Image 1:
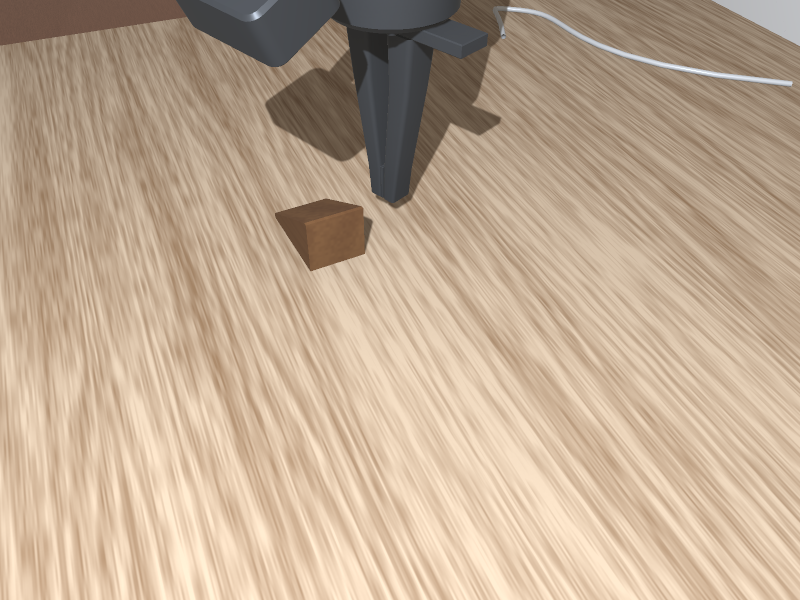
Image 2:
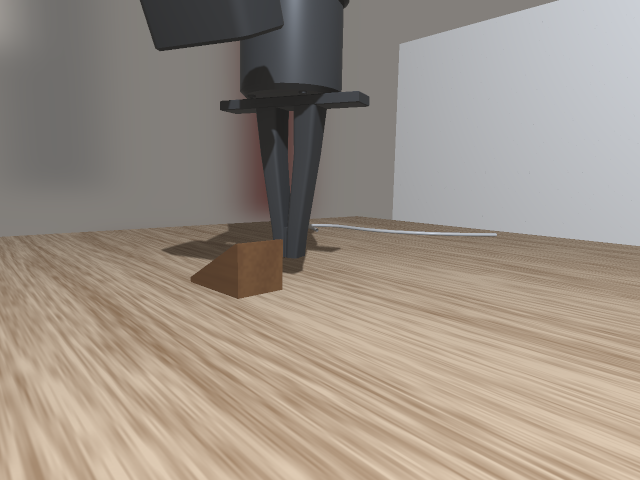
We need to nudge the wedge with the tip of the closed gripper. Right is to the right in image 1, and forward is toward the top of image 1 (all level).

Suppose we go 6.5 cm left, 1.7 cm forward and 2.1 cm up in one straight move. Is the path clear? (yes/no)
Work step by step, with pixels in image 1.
Path of the gripper's tip: (390, 192) to (264, 139)
Height above the table: 1.2 cm to 3.3 cm
Nothing is in the way.
Answer: yes
